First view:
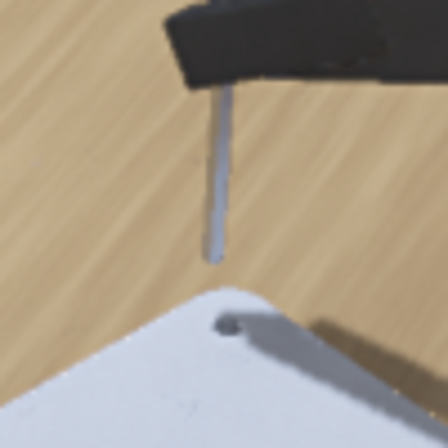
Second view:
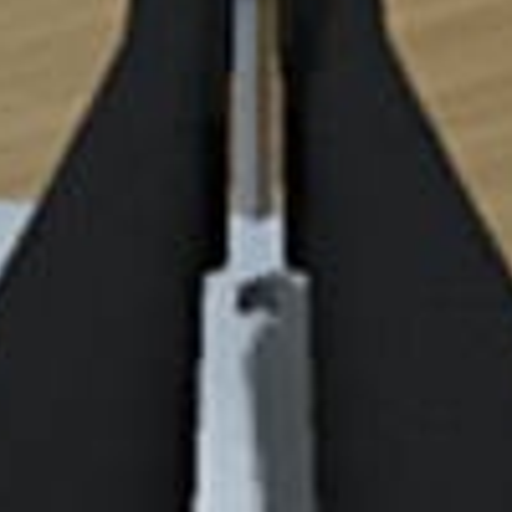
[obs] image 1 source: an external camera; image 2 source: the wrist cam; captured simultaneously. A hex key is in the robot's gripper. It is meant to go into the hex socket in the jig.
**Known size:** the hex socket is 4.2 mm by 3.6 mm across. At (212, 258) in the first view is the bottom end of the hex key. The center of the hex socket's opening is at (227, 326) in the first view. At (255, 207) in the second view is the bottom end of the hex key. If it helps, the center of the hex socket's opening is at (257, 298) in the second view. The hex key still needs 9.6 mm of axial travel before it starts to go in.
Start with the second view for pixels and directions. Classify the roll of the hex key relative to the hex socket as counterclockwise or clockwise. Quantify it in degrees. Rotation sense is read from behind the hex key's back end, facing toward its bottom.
Hard to tell from this view: somewhere between 24° clockwise and 8° counterclockwise. I'd look again from closer, or from another side.
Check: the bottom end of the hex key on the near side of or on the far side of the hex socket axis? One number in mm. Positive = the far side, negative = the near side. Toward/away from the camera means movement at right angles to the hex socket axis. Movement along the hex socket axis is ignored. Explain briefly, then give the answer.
The second view: bottom at (255, 207), hex socket at (257, 298)
The first view: bottom at (212, 258), hex socket at (227, 326)
Let g be the gap along the axis, d the offset away from the second view's camera, and s the offset to the right in the second view
s ≈ 0.3 mm
In the second view it looks 7.1 mm out along the axis: 0.41 g + 0.91 d = 7.1
In the first view it looks 8.8 mm out along the axis: 0.78 g + 0.35 d + 0.52 s = 8.8
Solving: g = 9.5 mm, d = 3.5 mm
Answer: 3.5
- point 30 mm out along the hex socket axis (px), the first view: (243, 146)
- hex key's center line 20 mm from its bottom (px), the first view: (220, 133)
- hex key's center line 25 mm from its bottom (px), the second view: (255, 34)
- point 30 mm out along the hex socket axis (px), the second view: (248, 123)
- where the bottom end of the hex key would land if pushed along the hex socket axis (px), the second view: (258, 259)
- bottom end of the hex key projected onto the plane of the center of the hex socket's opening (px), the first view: (207, 314)
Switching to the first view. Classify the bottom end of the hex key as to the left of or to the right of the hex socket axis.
left
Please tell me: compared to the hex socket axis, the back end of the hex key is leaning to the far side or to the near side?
far side
